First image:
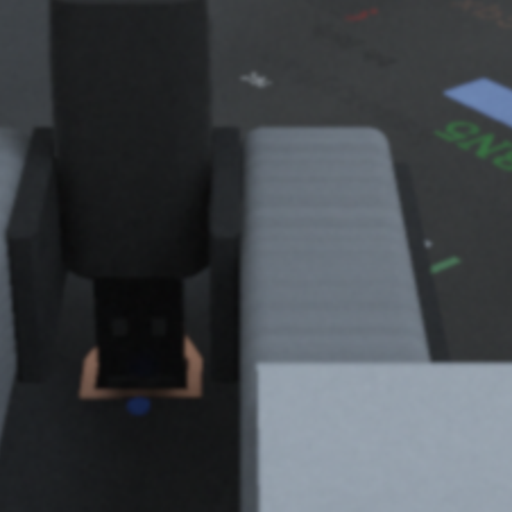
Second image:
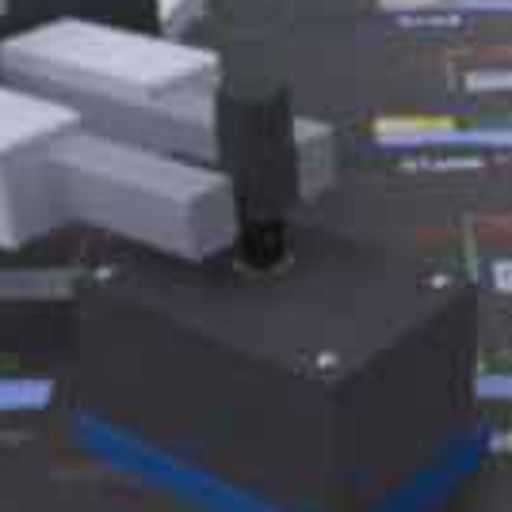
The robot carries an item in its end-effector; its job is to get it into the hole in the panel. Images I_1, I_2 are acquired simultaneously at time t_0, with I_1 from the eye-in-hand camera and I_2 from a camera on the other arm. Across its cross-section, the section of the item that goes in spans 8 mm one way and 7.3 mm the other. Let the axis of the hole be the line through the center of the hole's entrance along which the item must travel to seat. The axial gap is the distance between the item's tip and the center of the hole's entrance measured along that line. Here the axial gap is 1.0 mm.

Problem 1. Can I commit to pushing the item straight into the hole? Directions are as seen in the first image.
Yes. It's lined up and straight, so push it straight in.
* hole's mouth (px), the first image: (143, 365)
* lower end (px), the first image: (143, 356)
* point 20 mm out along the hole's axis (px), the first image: (135, 178)
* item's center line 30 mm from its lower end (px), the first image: (132, 63)
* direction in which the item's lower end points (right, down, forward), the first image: [0.00, 0.88, 0.48]
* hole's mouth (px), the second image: (265, 261)
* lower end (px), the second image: (264, 257)
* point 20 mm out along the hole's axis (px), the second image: (258, 175)
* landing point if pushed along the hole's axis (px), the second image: (265, 261)
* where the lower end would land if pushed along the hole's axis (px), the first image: (143, 365)
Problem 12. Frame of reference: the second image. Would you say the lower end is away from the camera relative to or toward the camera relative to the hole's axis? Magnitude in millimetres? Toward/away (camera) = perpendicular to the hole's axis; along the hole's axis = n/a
0.0 mm
